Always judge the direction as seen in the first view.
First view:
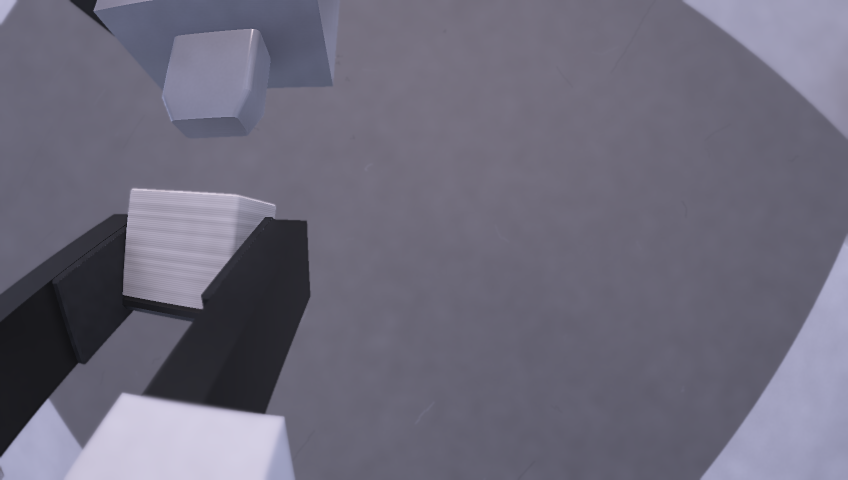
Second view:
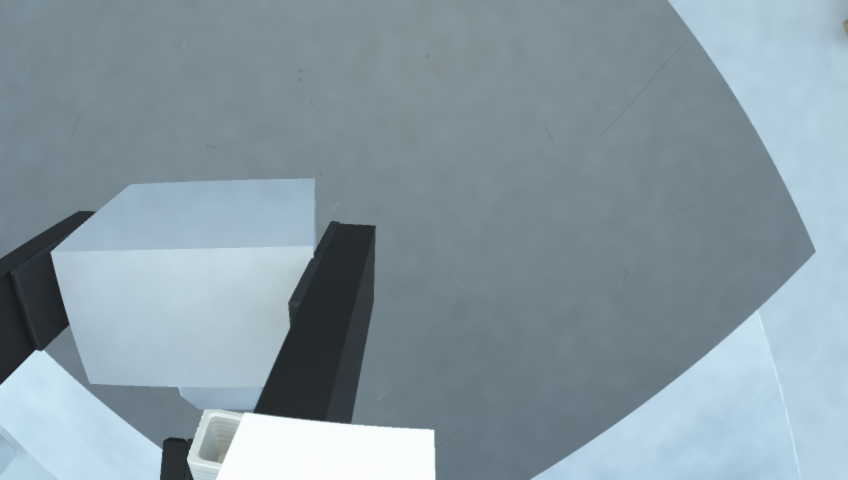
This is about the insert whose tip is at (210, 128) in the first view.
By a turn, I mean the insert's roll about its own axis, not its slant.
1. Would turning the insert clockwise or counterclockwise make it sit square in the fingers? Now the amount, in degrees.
Counterclockwise, 12°
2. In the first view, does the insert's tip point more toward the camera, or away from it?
Toward
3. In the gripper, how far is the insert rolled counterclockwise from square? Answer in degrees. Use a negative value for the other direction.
-12
